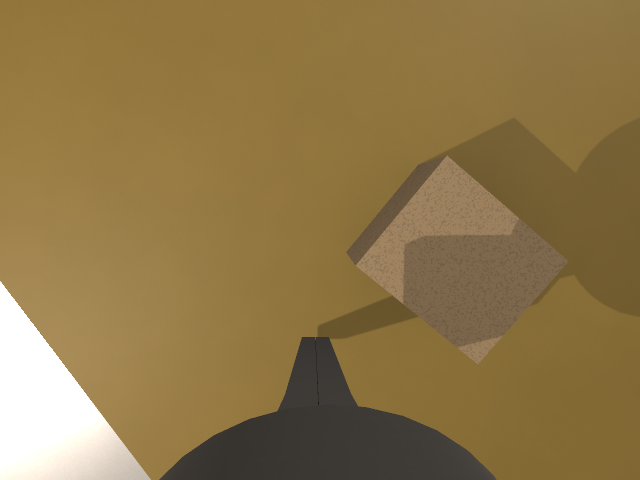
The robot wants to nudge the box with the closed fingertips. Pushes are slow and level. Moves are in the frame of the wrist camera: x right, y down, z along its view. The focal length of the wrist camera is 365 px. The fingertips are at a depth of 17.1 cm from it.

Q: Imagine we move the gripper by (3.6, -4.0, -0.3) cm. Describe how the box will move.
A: It slides, and turns clockwise by about 10° (seen from above).
